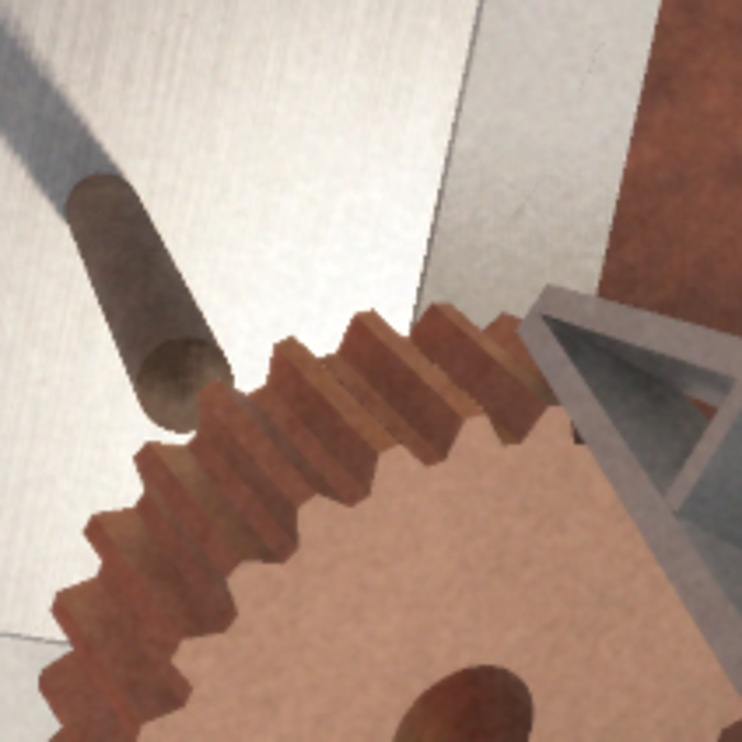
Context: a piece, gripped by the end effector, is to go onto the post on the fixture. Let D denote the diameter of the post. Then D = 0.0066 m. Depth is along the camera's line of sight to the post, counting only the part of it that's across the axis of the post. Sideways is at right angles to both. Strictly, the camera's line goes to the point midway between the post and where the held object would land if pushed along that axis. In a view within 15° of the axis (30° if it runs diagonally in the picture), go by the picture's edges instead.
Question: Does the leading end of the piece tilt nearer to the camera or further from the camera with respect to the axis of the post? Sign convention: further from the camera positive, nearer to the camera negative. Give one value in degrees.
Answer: -18
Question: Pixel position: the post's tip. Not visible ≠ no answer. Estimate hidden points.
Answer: [185, 385]
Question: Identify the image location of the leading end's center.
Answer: [356, 611]
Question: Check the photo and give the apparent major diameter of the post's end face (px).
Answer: 100
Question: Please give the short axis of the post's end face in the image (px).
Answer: 95
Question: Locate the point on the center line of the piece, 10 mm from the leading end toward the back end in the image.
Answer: [460, 735]
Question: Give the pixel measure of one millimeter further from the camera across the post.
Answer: 14.5
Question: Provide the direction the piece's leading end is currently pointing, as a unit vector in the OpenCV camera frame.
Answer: [-0.36, -0.30, 0.88]
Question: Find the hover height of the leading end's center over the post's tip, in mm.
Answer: 38
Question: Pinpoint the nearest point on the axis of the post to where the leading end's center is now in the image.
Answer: [299, 628]
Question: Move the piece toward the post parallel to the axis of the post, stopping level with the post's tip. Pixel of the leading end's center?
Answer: [228, 372]
